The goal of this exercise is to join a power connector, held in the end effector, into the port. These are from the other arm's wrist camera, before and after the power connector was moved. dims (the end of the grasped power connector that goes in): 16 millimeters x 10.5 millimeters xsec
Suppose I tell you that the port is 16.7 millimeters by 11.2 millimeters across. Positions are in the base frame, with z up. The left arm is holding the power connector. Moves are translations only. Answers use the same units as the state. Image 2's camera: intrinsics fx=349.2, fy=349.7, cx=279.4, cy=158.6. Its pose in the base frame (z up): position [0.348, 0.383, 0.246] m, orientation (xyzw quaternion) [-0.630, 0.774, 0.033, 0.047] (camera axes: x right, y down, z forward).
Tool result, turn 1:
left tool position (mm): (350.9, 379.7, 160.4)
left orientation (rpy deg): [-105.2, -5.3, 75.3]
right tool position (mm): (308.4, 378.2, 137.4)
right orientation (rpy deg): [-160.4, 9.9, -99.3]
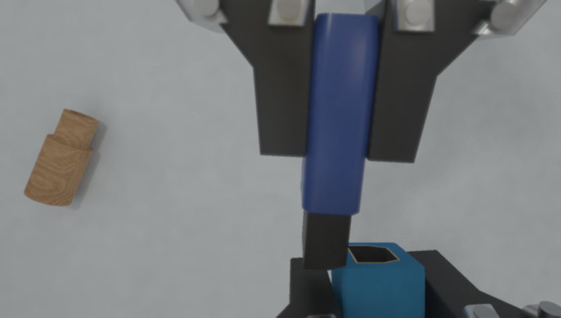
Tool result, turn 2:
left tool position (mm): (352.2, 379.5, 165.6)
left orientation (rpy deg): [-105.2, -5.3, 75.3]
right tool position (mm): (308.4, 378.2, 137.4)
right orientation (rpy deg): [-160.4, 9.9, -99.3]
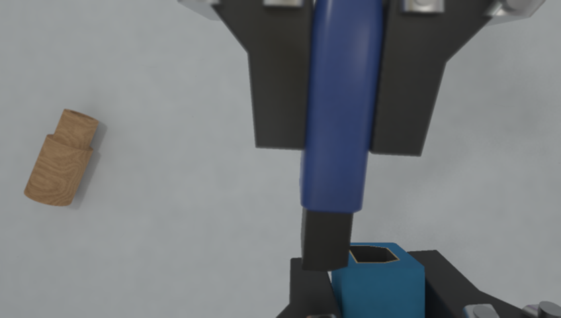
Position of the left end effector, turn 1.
(350.9, 379.7, 160.4)
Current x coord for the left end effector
352.2 mm
